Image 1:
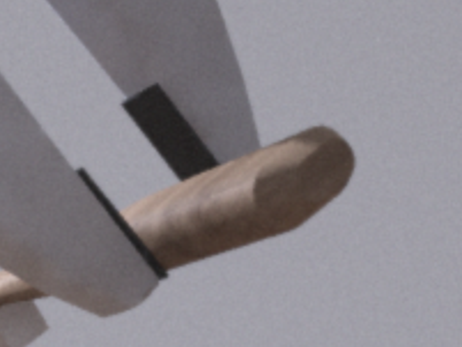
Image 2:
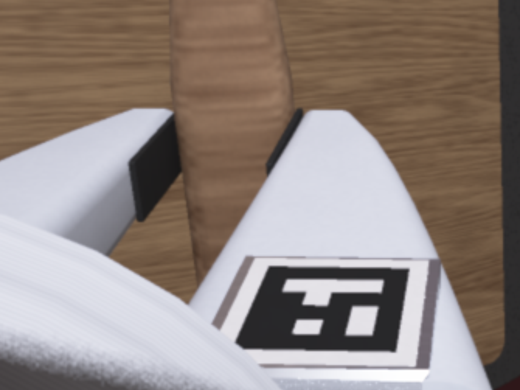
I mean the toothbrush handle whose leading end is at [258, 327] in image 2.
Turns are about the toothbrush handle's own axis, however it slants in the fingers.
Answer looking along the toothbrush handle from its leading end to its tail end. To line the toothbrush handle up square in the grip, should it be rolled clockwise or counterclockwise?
counterclockwise

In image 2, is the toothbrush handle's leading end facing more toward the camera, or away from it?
away

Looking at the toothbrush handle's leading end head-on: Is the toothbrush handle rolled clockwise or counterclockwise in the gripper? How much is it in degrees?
clockwise, 10.2°

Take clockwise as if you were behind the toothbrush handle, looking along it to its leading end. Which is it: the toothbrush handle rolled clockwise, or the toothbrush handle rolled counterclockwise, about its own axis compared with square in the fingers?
counterclockwise
